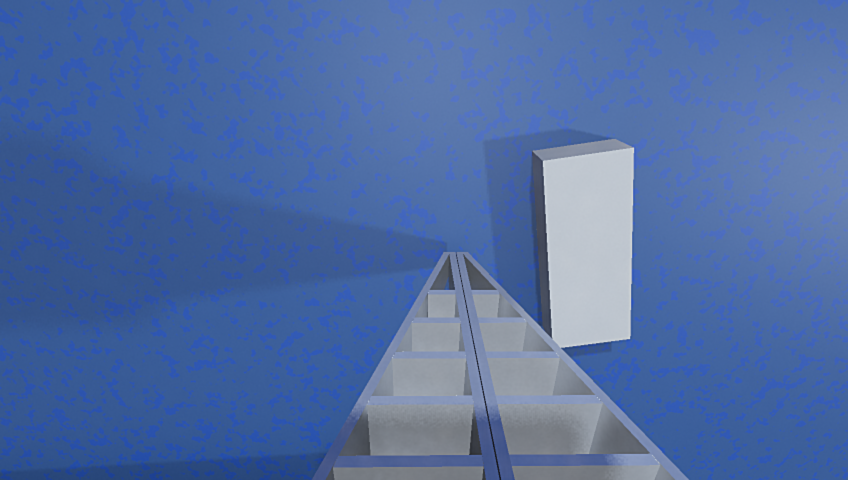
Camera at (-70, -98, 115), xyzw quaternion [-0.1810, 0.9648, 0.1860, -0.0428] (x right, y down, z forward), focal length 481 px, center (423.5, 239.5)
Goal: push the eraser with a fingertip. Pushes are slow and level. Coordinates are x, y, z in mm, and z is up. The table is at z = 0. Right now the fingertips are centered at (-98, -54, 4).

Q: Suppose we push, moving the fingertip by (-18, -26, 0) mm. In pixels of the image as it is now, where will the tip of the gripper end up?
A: (563, 196)

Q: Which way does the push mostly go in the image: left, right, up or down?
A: right

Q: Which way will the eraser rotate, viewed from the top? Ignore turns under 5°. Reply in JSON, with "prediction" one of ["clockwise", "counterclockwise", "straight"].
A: {"prediction": "clockwise"}
